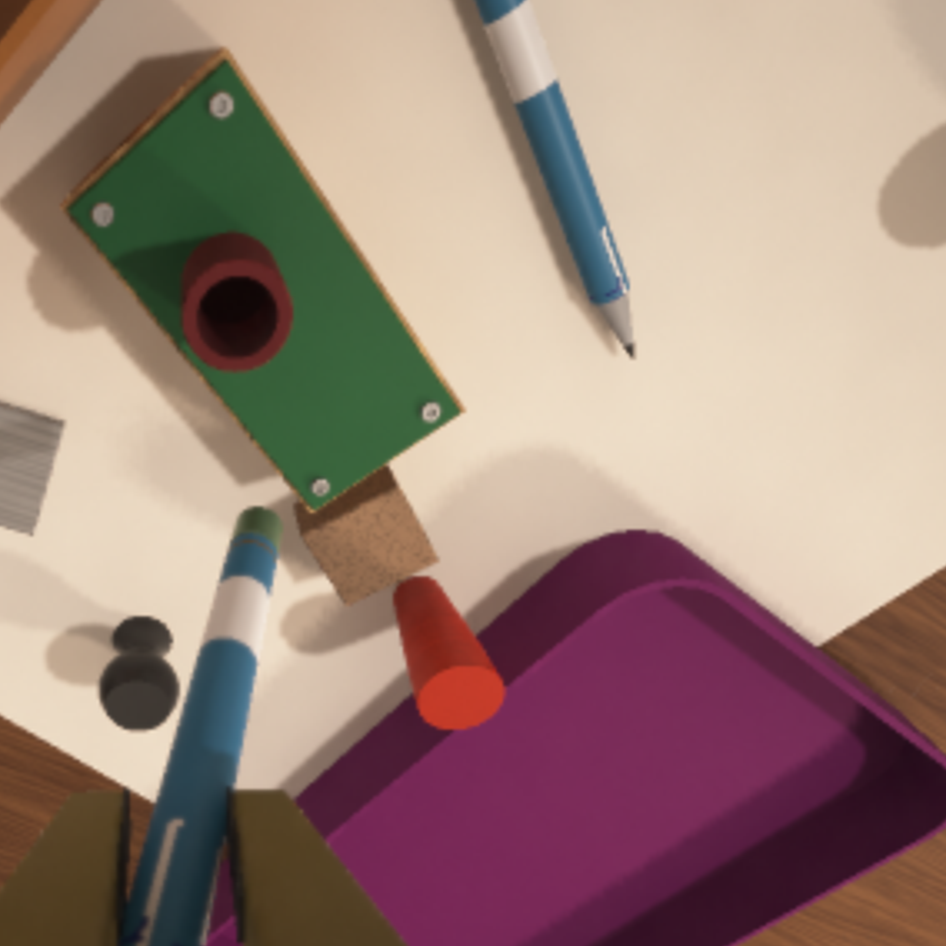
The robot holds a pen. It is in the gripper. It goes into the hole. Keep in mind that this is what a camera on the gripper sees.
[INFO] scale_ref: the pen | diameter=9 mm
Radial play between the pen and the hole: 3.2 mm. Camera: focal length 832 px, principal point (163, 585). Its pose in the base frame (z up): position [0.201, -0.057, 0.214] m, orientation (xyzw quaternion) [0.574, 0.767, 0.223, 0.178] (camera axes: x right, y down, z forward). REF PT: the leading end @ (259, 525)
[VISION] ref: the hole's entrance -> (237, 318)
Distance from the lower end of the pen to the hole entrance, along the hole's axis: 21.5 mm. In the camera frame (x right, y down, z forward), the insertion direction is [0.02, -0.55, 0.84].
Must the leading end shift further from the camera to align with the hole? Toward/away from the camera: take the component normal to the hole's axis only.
no
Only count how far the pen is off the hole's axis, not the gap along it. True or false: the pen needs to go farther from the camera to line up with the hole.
False
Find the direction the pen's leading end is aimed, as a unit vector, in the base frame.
[-0.06, 0.18, -0.98]
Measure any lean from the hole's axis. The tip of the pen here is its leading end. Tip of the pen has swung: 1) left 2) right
2
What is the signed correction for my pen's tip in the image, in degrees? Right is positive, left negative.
-10.9°
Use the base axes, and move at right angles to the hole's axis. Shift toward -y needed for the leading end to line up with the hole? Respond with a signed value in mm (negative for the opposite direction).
13.4
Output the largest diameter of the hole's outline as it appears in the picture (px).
84 px
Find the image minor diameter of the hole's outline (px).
80 px
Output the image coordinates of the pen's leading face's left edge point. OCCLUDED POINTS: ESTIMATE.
(241, 526)
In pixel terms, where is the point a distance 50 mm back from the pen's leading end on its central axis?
(218, 698)
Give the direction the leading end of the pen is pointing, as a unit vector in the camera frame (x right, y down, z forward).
[0.21, -0.54, 0.81]
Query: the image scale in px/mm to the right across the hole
5.3
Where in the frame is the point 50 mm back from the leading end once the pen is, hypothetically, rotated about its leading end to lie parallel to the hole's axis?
(287, 700)
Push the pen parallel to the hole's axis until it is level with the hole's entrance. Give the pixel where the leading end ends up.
(251, 475)
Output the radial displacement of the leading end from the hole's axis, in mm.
33.0 mm
